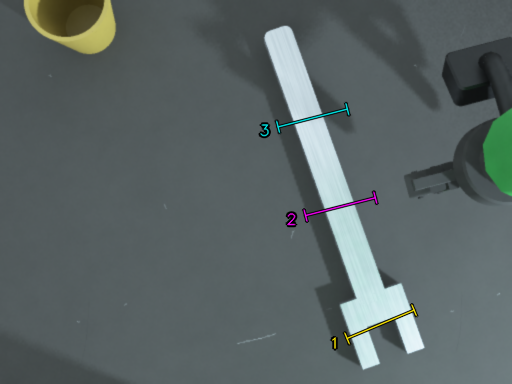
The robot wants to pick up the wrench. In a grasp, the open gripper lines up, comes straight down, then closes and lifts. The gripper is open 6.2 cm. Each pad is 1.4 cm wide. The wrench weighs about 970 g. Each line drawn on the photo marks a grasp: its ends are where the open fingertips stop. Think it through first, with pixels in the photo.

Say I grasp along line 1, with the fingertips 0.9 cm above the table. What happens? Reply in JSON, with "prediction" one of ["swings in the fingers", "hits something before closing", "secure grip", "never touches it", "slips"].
Open fingertips: (347, 338) and (414, 310)
Way in: clear.
The fingers overlap it by 0.5 cm from their tips.
Width at the pads: 5.5 cm
Once gripped, the pads press on it head-on.
Weight: about 970 g
Center of mass: (338, 206), 10.4 cm horizontally from the middle of where it's gripped
That's more twist than the pads can resist.
Answer: {"prediction": "swings in the fingers"}
